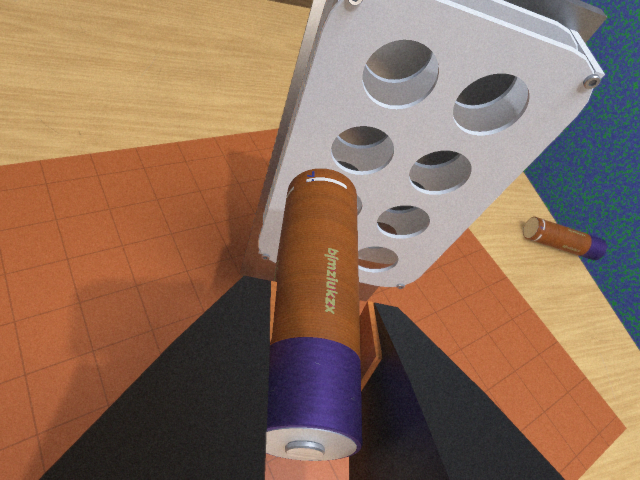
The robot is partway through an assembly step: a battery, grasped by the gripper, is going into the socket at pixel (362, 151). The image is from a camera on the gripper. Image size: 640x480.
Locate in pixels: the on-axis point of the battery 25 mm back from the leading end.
[317, 259]
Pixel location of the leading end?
[322, 195]
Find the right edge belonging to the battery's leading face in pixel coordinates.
[356, 196]
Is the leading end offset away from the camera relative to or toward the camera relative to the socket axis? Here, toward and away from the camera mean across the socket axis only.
toward
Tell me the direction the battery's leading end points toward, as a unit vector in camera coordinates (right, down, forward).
[0.04, -0.73, 0.68]
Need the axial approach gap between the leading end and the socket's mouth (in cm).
2.46 cm
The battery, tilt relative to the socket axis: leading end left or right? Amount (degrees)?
left, 1.1 degrees
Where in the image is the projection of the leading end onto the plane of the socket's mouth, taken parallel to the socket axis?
[326, 142]
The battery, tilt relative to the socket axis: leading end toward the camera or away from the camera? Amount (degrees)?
away, 5.9 degrees
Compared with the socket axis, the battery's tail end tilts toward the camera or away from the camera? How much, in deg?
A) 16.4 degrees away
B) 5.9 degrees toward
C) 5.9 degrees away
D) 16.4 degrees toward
B
